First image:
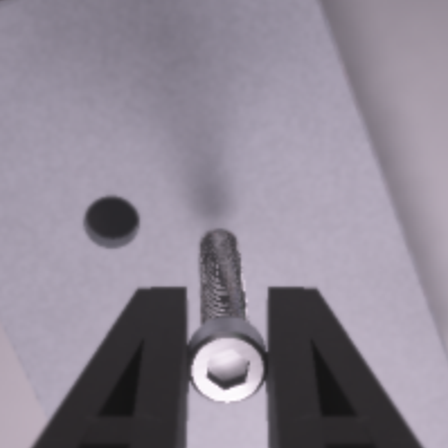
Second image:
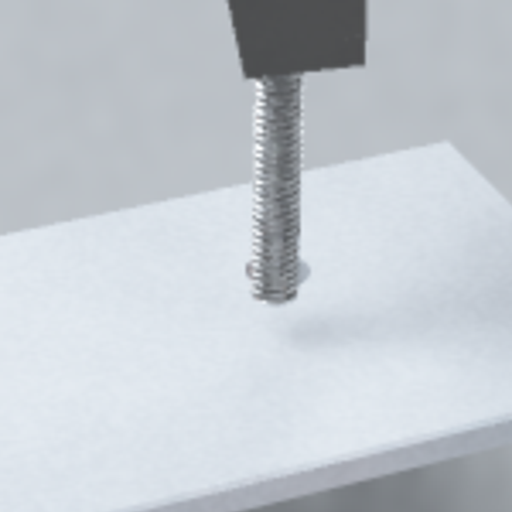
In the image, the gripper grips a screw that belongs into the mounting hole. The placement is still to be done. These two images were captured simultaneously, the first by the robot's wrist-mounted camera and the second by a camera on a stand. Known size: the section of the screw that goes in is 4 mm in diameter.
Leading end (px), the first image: [219, 246]
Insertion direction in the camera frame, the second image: [-0.02, 0.86, 0.50]
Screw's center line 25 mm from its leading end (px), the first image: [227, 362]
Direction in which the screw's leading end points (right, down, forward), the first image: [-0.03, -0.32, 0.95]
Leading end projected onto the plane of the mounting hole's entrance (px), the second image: [272, 338]
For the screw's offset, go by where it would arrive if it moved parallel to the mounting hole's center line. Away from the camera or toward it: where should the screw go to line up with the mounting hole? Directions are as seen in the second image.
Away from it
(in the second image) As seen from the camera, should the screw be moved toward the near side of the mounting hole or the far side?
far
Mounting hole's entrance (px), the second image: [277, 270]
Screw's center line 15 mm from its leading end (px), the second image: [278, 131]
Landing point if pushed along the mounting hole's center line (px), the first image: [217, 231]
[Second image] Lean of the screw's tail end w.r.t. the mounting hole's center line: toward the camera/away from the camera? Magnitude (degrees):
Away, 1 degree
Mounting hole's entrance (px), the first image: [111, 222]
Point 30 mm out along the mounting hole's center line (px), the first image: [97, 354]
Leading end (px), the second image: [274, 294]
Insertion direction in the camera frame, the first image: [-0.05, -0.31, 0.95]
